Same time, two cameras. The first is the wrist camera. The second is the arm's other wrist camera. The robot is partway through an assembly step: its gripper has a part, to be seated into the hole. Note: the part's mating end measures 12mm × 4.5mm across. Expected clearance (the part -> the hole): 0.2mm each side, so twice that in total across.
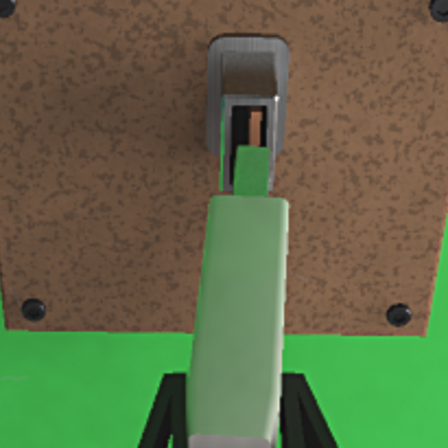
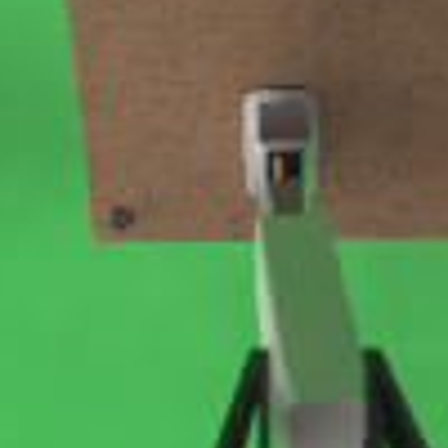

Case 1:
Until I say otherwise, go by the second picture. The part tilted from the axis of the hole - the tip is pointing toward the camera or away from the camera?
away
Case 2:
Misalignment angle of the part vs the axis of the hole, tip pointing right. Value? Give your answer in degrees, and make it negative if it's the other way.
-3.8
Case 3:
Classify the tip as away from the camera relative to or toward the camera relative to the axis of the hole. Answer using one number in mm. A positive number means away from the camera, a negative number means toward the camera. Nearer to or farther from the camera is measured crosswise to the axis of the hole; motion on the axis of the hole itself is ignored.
-0.6
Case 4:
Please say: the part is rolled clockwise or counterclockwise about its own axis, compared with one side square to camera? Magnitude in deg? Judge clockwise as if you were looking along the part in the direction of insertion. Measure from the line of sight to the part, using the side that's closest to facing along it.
clockwise, 9.9°
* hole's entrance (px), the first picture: x=248, y=146
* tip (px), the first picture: x=252, y=184
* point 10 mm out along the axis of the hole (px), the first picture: x=249, y=185
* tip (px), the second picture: x=282, y=215
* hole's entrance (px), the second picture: x=283, y=187
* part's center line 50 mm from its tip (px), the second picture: x=324, y=432
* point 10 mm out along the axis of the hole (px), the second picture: x=285, y=223
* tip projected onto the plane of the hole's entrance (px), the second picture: x=280, y=184
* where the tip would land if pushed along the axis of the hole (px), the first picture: x=251, y=150
